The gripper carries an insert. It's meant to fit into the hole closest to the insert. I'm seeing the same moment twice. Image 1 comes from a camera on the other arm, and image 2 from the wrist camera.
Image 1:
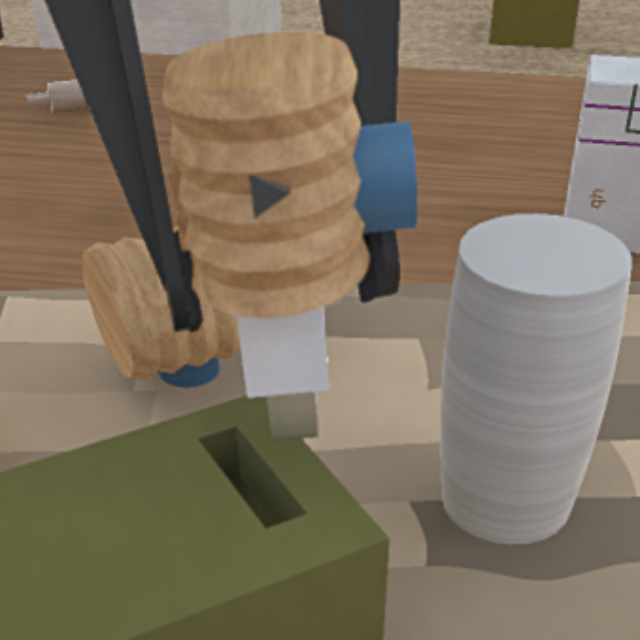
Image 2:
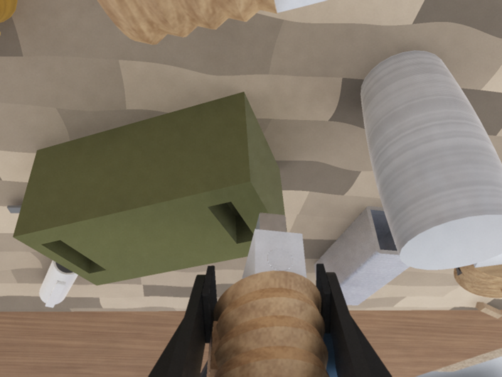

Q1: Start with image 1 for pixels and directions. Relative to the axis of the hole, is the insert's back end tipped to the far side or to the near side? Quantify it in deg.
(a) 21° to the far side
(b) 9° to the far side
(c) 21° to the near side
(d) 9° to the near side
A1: b
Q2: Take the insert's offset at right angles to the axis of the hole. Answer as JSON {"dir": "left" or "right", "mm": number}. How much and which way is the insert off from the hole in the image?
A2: {"dir": "right", "mm": 10}
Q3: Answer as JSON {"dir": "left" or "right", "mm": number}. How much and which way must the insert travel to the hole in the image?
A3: {"dir": "left", "mm": 10}
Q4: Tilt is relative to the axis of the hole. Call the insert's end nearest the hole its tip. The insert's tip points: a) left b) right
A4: b
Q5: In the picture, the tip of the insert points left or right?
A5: right
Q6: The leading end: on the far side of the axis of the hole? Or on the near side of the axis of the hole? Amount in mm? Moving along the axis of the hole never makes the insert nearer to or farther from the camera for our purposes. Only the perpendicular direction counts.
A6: Far side, 9 mm
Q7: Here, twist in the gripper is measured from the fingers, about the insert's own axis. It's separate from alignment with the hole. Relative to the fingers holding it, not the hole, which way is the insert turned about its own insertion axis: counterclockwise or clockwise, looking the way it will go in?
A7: Clockwise
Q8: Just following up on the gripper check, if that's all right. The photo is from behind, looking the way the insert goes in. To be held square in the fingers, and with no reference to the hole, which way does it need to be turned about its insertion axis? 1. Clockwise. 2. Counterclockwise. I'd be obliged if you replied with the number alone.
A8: 2
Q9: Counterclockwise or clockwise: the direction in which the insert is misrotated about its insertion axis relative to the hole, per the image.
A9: clockwise
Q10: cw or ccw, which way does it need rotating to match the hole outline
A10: ccw
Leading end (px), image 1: (295, 402)
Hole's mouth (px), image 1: (250, 474)
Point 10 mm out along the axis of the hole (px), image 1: (248, 435)
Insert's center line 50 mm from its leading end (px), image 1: (267, 152)
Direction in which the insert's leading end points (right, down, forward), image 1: [0.09, 0.84, 0.54]
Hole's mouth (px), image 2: (234, 224)
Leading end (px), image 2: (264, 240)
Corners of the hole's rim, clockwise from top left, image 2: (207, 206), (231, 201), (257, 239), (236, 243)
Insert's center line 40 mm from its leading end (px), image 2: (266, 347)
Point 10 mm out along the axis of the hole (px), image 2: (235, 247)
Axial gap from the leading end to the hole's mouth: 11 mm
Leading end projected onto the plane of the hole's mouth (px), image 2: (261, 213)
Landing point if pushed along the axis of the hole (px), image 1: (295, 446)
